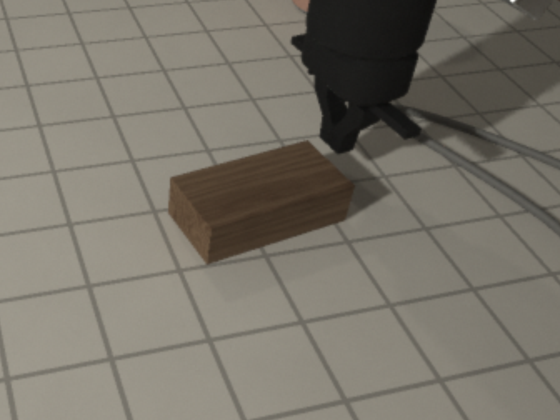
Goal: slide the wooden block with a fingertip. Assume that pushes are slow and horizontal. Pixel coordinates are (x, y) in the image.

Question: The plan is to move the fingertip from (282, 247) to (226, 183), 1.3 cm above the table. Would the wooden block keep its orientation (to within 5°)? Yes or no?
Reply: No
